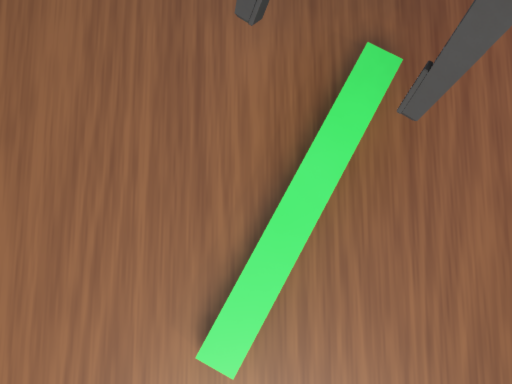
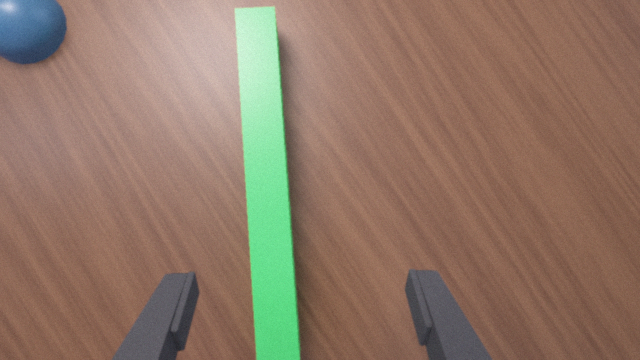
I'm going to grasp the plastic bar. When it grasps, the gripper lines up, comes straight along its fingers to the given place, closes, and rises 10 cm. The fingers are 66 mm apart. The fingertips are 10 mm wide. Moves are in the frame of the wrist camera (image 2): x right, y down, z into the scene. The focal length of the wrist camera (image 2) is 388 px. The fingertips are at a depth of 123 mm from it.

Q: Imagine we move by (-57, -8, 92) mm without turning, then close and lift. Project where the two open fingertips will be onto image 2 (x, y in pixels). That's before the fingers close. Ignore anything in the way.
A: (146, 223) and (266, 222)

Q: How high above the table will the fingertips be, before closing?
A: 10 mm

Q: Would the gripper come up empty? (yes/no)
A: yes

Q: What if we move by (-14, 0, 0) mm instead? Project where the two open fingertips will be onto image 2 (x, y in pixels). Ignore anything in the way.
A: (152, 281) and (362, 278)

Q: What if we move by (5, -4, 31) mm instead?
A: (235, 250) and (400, 248)

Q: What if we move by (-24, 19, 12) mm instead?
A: (138, 327) and (329, 324)

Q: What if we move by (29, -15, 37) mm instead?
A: (298, 221) and (457, 220)
